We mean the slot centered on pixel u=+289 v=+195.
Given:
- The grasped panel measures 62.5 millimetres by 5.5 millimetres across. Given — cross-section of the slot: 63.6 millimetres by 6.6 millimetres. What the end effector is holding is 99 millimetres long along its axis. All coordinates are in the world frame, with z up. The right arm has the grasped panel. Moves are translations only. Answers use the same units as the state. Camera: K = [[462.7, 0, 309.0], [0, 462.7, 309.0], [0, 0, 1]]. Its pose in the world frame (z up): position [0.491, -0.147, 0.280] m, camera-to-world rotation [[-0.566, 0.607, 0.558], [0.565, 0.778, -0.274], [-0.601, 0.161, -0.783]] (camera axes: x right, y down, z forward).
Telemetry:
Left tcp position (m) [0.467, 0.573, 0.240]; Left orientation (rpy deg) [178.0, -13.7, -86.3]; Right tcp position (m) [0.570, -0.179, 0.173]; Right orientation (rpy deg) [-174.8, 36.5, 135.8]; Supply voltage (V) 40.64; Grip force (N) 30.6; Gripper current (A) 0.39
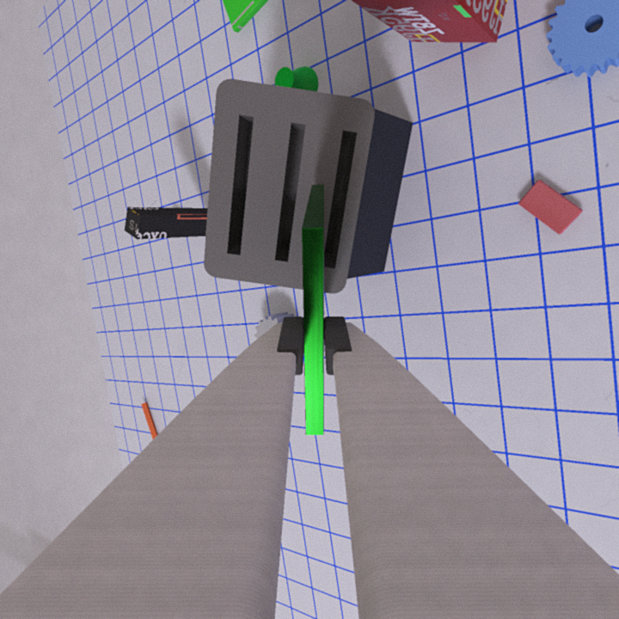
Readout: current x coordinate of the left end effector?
0.467 m
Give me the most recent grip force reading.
30.6 N
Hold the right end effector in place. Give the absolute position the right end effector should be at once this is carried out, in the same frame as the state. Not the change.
[0.570, -0.179, 0.173]
